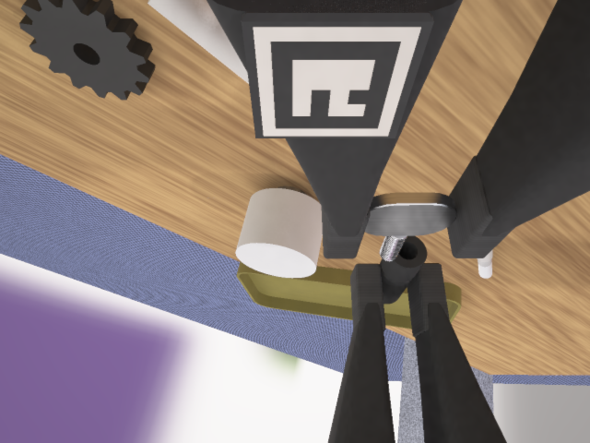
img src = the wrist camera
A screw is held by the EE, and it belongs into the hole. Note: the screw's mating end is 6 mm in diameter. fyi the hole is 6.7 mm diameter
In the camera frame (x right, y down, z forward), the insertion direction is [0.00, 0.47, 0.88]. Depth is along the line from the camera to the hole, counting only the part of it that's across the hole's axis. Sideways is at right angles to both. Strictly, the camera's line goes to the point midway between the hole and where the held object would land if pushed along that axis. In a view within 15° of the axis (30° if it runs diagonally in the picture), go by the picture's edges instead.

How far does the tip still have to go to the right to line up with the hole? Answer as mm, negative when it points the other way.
+5.2

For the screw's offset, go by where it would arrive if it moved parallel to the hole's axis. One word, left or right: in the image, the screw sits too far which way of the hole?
left

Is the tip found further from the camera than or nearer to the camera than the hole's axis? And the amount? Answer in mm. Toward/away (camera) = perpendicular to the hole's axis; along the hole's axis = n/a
nearer, 5.9 mm

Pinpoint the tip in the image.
[388, 253]

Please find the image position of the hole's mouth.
[407, 250]

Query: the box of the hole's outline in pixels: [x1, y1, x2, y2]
[397, 241, 417, 259]

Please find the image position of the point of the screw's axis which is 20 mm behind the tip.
[401, 225]

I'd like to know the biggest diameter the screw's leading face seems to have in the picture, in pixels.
18 px

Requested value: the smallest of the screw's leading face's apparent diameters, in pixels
16 px

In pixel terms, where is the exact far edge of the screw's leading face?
[391, 246]

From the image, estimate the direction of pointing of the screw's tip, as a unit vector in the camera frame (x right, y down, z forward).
[0.01, 0.47, 0.88]

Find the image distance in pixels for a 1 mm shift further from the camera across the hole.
2.6

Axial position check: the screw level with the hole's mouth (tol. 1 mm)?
no

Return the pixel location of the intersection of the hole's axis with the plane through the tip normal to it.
[409, 247]

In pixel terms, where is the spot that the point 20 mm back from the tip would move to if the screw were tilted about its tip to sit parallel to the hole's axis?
[401, 225]

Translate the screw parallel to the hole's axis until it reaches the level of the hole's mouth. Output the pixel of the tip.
[386, 257]
